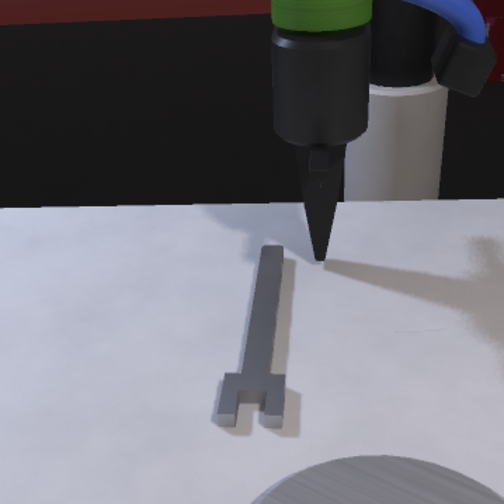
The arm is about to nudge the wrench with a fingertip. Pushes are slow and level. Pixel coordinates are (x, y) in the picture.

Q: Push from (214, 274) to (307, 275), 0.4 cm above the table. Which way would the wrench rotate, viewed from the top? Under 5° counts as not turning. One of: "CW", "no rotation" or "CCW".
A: CW

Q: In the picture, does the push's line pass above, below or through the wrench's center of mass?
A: Above it
